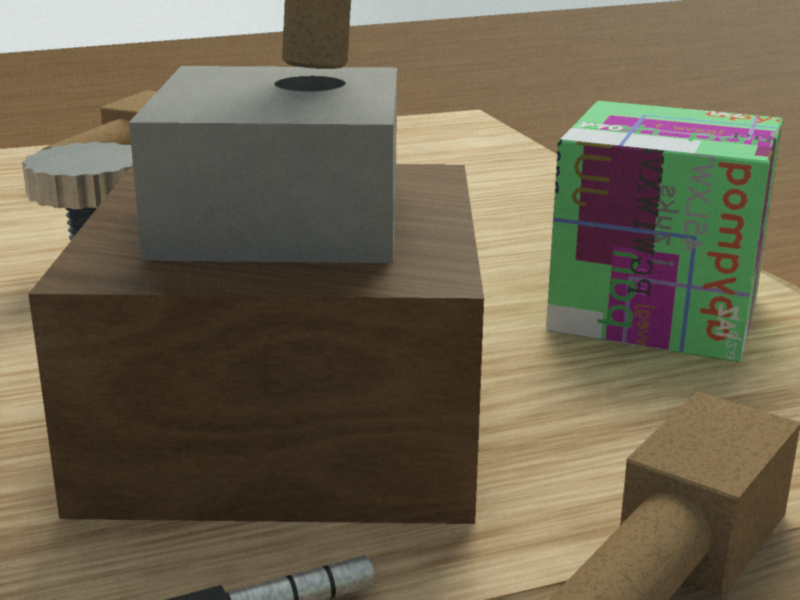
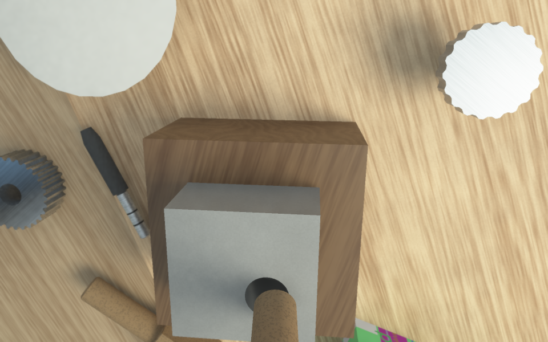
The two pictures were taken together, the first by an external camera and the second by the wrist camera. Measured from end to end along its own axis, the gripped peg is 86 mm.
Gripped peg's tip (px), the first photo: (314, 64)
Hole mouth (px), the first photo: (310, 83)
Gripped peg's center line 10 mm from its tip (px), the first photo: (316, 21)
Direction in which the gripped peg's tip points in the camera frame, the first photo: [-0.08, 0.94, 0.32]
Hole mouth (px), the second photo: (267, 297)
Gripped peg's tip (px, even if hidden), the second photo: (275, 305)
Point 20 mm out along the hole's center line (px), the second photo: (260, 331)
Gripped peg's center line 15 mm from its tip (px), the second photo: (274, 334)
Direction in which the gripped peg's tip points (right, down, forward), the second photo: [0.01, -0.35, 0.94]
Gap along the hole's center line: 3.6 mm
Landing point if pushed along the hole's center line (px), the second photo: (276, 299)
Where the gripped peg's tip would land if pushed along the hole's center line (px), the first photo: (314, 80)

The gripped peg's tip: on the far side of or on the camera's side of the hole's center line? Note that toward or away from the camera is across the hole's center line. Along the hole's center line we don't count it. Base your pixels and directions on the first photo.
Far side

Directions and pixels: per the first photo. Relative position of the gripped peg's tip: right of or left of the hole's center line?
Right

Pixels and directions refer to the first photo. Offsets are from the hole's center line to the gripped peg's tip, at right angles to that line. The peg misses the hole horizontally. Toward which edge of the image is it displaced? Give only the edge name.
right

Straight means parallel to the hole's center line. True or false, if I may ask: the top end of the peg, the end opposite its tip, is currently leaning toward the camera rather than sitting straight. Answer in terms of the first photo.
False

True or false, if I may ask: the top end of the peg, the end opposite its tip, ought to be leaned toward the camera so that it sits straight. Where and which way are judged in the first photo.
True

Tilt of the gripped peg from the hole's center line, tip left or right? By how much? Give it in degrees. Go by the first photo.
Left, 4 degrees

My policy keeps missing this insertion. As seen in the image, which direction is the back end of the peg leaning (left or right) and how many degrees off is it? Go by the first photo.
Right, 4 degrees
